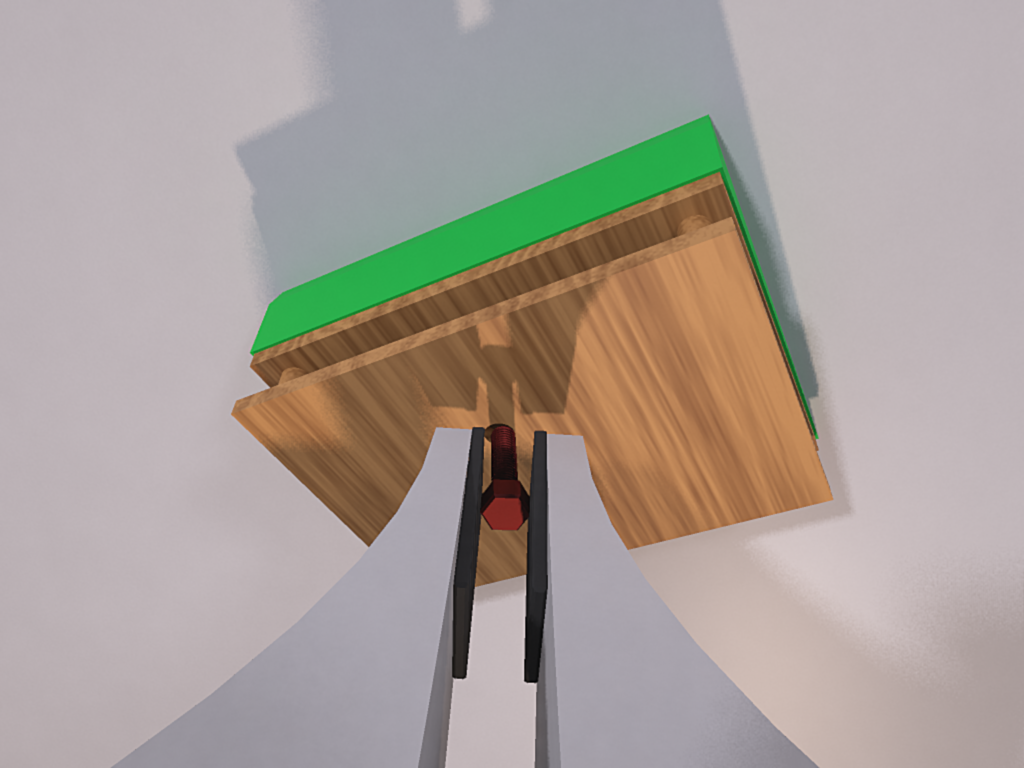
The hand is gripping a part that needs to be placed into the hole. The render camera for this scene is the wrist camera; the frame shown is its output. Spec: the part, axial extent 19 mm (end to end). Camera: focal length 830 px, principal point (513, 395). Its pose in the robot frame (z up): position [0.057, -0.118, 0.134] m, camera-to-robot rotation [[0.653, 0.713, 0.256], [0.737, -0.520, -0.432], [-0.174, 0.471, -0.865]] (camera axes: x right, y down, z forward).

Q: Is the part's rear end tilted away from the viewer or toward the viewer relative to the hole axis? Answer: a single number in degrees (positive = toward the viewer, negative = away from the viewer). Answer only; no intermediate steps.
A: 14
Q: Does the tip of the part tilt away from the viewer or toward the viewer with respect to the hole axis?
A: away
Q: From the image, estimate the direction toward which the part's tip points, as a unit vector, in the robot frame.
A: [-0.16, -0.13, -0.98]
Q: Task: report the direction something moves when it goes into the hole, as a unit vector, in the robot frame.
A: [-0.29, 0.09, -0.95]
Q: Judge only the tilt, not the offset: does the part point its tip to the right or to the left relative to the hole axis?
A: left
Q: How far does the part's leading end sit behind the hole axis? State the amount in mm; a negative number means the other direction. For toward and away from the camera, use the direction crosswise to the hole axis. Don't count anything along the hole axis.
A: 0
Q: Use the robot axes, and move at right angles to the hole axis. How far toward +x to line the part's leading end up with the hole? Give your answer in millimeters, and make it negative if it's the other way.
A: 0
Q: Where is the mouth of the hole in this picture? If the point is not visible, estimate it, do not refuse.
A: (499, 434)
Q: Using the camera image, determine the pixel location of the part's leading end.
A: (503, 436)
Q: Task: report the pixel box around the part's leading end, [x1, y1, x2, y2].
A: [490, 425, 516, 446]
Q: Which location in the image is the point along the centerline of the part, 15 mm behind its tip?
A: (505, 495)
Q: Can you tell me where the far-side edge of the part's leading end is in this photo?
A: (502, 446)
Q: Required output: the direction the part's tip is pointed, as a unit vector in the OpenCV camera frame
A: [-0.03, -0.51, 0.86]
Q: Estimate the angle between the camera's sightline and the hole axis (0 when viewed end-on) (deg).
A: 48 degrees
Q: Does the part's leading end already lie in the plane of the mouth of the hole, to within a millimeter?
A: yes
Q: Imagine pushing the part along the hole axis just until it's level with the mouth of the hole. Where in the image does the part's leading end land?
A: (503, 433)
